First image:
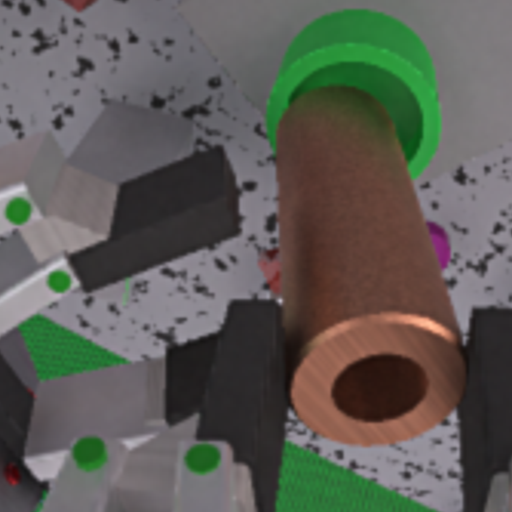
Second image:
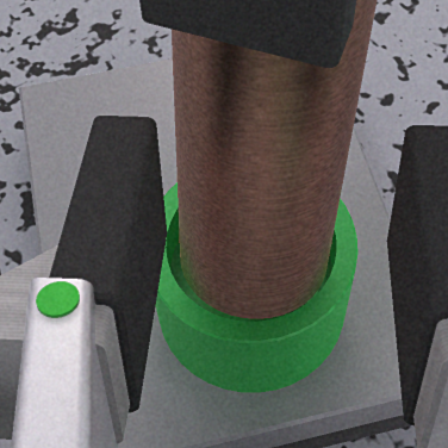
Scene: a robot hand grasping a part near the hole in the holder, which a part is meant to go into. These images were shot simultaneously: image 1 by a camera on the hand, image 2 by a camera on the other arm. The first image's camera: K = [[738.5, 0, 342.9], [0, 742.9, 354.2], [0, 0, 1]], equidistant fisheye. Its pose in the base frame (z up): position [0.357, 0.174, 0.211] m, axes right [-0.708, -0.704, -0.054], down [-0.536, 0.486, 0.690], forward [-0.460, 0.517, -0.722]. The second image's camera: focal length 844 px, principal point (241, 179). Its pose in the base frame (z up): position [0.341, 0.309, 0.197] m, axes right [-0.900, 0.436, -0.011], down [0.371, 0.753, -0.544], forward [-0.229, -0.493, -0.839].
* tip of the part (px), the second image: (253, 255)
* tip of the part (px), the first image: (335, 139)
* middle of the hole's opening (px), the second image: (251, 242)
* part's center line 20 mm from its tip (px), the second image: (258, 189)
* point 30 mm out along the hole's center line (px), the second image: (251, 157)

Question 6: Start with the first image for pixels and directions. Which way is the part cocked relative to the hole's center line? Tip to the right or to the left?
left

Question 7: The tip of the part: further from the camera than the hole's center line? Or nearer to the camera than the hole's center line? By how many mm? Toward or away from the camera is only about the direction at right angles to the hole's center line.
2.4 mm further

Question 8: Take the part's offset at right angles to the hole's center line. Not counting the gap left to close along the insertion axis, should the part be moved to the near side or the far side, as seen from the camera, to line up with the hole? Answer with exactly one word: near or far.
near
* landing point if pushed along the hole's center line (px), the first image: (335, 133)

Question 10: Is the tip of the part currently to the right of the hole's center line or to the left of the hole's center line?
left

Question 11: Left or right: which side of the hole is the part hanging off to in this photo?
left
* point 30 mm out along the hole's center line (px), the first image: (346, 189)
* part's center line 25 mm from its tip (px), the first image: (344, 192)

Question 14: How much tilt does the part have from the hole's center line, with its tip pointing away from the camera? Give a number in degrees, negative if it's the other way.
+1
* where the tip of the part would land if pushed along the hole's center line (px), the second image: (253, 262)
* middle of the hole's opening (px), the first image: (353, 126)
